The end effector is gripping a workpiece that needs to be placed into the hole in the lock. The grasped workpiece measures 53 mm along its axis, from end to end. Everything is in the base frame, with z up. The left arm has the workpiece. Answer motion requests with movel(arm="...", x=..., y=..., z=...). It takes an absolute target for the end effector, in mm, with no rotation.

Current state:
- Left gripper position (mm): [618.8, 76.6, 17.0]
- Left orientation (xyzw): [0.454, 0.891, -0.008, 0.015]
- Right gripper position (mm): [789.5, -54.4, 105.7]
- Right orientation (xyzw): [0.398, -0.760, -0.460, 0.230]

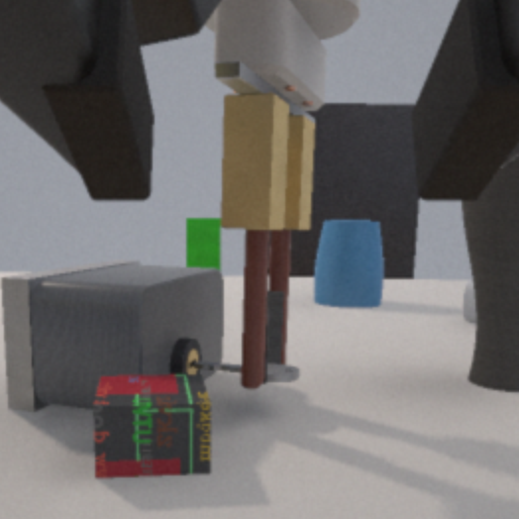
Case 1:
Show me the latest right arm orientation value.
[0.398, -0.760, -0.460, 0.230]
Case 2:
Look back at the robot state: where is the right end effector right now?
[789.5, -54.4, 105.7]
